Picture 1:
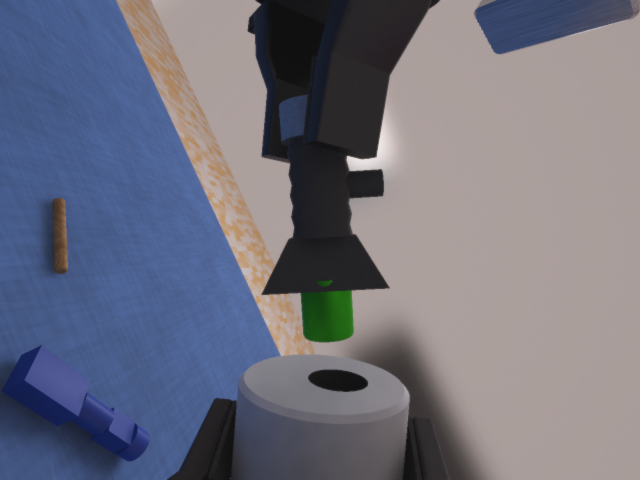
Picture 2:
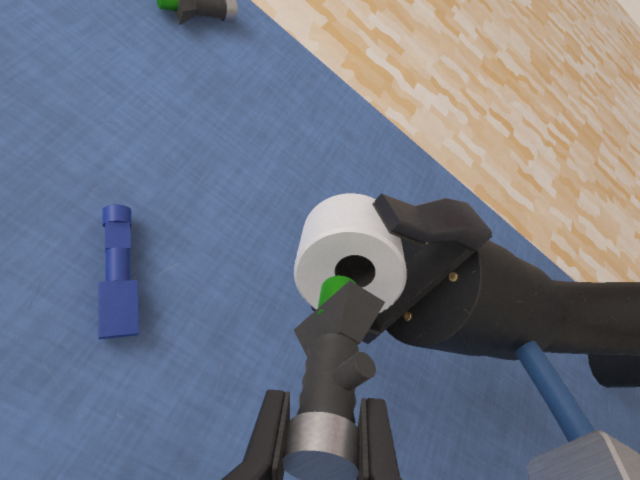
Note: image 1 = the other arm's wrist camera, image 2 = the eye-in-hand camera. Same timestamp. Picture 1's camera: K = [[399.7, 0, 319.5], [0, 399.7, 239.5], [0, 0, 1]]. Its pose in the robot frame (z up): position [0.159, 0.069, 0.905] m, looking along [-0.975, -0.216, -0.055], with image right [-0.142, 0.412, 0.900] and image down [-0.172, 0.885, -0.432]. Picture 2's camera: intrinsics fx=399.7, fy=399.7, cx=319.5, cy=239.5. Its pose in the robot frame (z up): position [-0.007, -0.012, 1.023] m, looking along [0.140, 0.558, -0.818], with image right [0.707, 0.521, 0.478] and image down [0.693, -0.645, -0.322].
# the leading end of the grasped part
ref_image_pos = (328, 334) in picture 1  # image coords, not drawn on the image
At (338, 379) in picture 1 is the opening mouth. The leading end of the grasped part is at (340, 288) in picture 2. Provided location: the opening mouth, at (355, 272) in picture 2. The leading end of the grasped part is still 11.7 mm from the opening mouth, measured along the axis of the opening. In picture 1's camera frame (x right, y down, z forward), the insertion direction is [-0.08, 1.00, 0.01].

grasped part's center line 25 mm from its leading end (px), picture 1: (323, 252)
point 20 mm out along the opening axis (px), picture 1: (343, 311)
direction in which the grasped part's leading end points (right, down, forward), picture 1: [0.06, 1.00, 0.05]
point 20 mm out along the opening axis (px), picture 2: (354, 302)
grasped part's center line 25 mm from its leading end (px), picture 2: (334, 339)
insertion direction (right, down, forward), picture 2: [0.08, -0.50, 0.86]
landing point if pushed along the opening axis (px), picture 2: (341, 272)
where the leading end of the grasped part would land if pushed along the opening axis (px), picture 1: (325, 373)
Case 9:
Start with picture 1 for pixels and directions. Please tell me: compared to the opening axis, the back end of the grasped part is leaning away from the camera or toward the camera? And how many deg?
toward, 3 degrees
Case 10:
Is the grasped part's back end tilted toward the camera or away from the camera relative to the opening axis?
toward
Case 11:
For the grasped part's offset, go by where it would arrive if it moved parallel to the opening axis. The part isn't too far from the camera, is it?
Yes, it is.
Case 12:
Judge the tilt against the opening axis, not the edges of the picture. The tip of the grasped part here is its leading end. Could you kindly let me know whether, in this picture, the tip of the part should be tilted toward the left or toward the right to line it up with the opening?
The tip should be tilted toward the left.
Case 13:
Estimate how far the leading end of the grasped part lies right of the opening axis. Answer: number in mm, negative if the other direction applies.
-4
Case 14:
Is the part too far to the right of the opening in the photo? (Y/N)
N
